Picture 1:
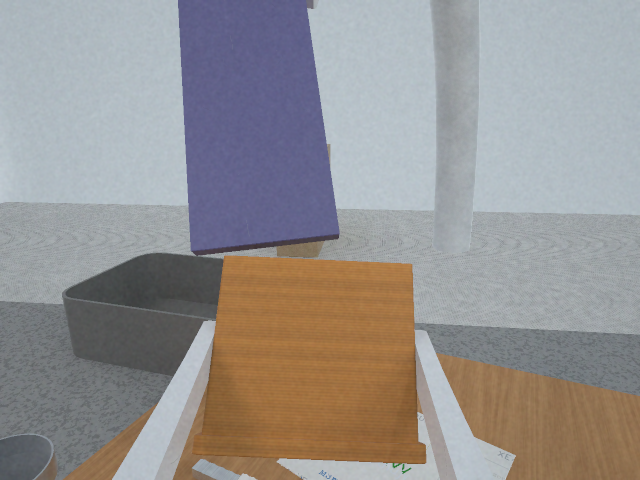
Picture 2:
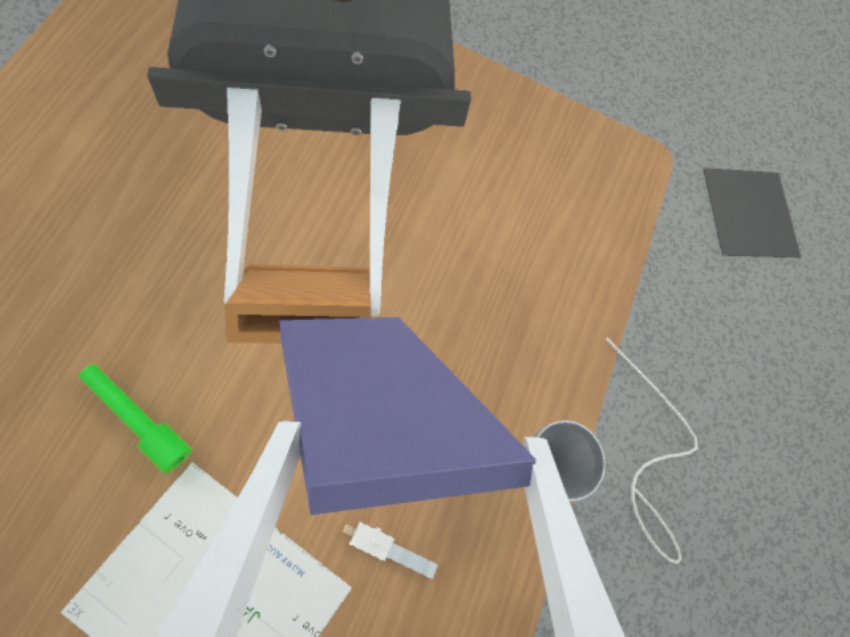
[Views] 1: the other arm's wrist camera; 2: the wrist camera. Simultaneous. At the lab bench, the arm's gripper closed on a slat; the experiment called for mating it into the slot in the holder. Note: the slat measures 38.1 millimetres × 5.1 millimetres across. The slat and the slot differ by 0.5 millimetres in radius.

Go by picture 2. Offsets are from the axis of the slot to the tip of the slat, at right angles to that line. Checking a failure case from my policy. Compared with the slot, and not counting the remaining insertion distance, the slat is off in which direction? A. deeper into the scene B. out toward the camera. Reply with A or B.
B
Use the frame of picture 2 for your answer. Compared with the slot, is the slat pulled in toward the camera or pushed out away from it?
Pulled in
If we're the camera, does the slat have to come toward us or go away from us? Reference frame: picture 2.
away from us
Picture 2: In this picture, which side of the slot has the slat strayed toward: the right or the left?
It has strayed toward the right.
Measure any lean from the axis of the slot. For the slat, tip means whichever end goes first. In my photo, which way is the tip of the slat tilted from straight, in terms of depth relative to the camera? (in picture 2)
Away from the camera
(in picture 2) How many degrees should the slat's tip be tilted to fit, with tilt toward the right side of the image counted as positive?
9°
